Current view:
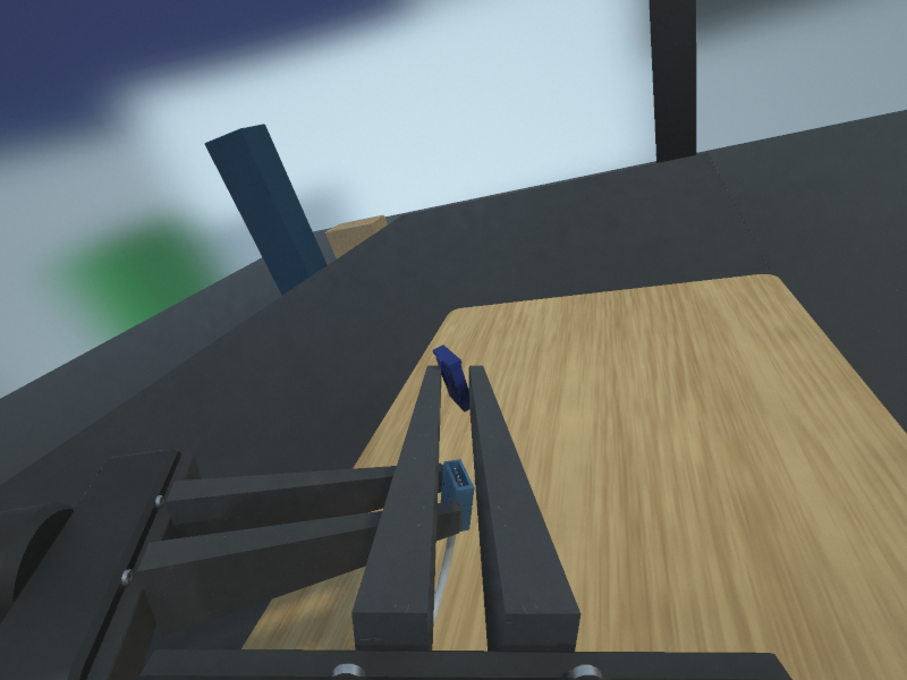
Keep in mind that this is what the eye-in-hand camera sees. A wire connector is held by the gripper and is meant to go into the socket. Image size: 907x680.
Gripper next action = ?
Swing the wire connector's rear end 18.8° to the right and 7.0° away from the viewer, pivoting on its leading end. Roll it 8.3° clockwise, as seen from its rear end. Shift the wire connector 1.8 mm to the right and 5.4 mm toward the viewer. Then slide it straight in.
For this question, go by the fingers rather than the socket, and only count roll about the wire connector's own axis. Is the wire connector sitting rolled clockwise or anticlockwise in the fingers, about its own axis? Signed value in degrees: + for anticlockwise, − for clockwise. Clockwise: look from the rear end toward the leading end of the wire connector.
+25.9
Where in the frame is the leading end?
(461, 401)
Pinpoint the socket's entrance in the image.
(458, 473)
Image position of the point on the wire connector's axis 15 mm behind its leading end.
(452, 373)
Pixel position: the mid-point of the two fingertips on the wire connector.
(455, 377)
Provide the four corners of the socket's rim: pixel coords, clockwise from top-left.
(448, 462), (458, 461), (469, 485), (458, 487)
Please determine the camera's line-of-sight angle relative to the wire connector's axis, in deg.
53.2
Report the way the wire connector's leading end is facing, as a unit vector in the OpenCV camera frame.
[0.27, 0.85, 0.45]
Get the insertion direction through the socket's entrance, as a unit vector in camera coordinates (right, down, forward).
[-0.07, 0.92, 0.39]
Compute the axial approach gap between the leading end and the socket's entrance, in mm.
34.9
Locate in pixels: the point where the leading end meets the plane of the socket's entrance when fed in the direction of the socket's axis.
(455, 465)
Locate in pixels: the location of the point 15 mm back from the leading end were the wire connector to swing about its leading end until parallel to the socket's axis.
(464, 371)
